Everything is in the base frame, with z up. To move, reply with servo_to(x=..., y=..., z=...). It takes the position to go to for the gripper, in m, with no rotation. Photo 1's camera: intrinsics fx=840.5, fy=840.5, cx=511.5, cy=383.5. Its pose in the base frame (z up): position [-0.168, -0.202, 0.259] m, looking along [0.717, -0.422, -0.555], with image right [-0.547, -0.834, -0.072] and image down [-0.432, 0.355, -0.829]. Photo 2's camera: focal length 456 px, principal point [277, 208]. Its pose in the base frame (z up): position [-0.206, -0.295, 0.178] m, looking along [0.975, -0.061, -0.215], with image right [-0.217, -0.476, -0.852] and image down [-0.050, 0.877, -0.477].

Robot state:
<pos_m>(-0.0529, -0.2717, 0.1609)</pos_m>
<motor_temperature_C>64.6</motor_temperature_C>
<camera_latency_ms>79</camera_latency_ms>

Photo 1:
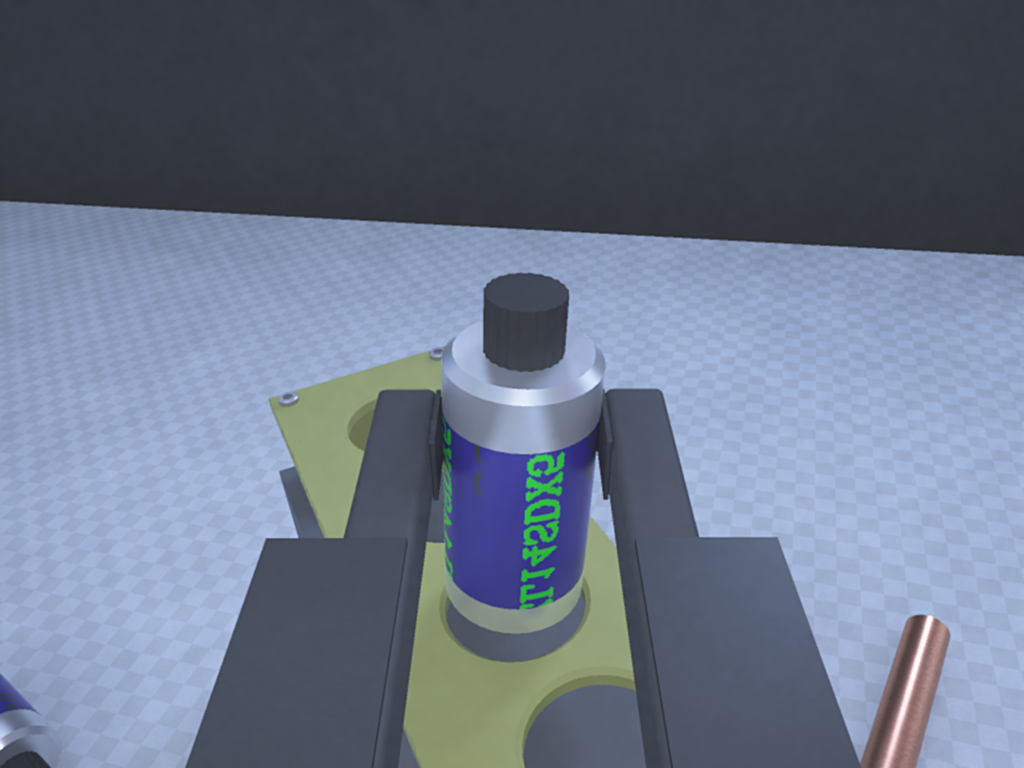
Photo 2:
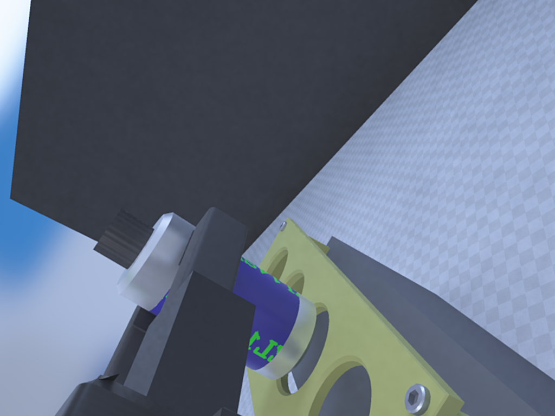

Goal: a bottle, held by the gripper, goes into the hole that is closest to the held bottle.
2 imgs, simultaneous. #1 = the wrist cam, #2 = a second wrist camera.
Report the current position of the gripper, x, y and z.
(-0.0529, -0.2717, 0.1609)
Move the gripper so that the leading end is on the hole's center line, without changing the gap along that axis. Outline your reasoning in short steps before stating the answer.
Now at (-0.0529, -0.2717, 0.1609)
Move by (-0.0009, 0.0005, 0.0000)
x: -0.0529 - 0.0009 = -0.0538
y: -0.2717 + 0.0005 = -0.2712
z: 0.1609 + 0.0000 = 0.1609
=> servo_to(x=-0.0538, y=-0.2712, z=0.1609)
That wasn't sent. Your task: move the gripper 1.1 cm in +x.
servo_to(x=-0.0419, y=-0.2717, z=0.1609)
